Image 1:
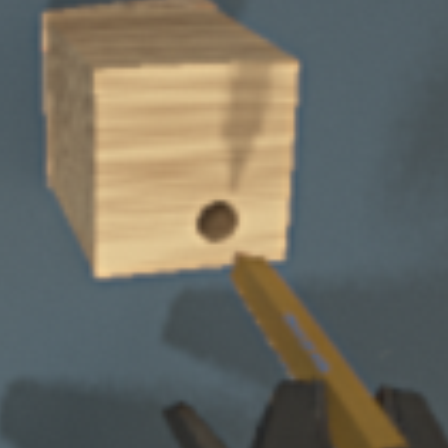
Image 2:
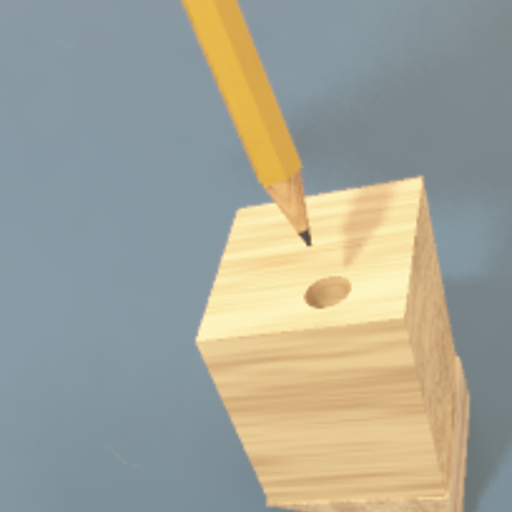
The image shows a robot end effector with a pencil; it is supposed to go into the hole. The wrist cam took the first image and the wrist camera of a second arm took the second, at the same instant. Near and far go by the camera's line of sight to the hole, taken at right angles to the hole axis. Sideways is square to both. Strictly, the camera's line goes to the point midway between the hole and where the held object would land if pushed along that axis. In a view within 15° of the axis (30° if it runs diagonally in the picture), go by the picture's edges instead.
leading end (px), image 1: (236, 253)
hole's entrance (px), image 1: (217, 221)
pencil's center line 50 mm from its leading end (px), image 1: (306, 354)
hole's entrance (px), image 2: (327, 292)
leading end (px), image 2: (309, 245)
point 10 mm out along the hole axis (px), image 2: (314, 247)
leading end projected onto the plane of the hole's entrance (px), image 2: (325, 296)
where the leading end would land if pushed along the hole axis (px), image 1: (216, 228)
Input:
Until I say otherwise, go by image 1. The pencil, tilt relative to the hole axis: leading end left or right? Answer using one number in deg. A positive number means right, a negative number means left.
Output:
1
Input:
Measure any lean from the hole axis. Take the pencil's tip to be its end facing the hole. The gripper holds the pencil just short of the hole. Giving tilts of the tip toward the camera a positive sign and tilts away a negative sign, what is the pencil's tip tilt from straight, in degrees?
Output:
-12°
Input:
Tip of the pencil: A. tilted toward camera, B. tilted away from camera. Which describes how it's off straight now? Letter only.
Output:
B
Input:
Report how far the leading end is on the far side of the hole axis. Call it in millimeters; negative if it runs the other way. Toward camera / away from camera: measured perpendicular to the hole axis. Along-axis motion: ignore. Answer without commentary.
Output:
0.9
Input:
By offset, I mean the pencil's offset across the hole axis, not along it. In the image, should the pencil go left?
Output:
No
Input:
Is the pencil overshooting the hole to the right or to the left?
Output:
left
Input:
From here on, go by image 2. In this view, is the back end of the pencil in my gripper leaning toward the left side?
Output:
Yes
